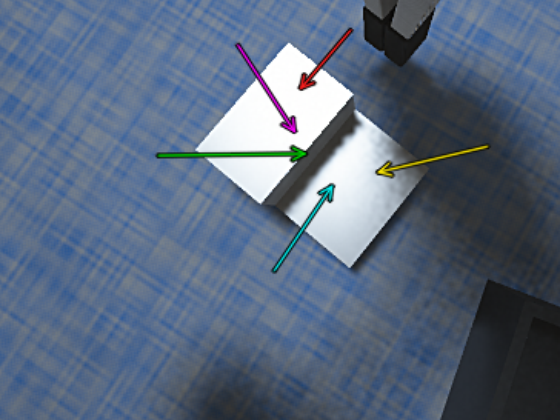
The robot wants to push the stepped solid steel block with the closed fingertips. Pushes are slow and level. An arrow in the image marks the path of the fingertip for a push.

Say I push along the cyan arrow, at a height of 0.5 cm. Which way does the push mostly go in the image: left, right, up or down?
up

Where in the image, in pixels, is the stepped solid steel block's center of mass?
[307, 149]

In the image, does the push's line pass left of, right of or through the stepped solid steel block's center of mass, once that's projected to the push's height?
Right of it

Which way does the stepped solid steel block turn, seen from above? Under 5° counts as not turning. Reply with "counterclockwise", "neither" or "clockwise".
counterclockwise
